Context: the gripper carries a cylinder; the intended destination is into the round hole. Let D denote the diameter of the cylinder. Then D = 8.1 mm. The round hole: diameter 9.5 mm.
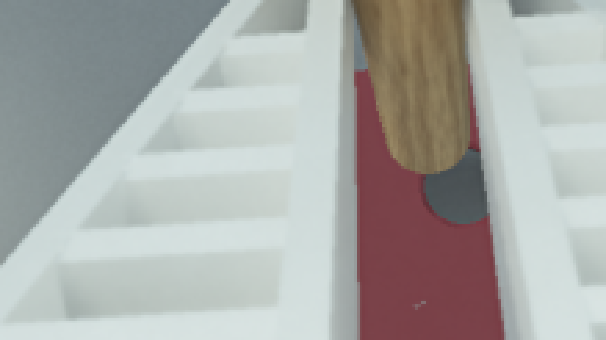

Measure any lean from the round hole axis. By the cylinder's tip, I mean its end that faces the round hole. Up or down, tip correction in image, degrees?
Up 6°
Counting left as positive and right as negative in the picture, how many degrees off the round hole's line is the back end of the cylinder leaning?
2°
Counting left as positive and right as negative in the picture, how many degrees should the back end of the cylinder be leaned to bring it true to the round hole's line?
-2°
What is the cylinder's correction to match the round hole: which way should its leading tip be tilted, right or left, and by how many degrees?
Left, 2 degrees
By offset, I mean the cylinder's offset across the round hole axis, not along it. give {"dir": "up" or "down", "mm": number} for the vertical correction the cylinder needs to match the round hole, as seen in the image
{"dir": "up", "mm": 2.0}
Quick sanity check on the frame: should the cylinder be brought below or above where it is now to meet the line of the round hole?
Above
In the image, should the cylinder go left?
No
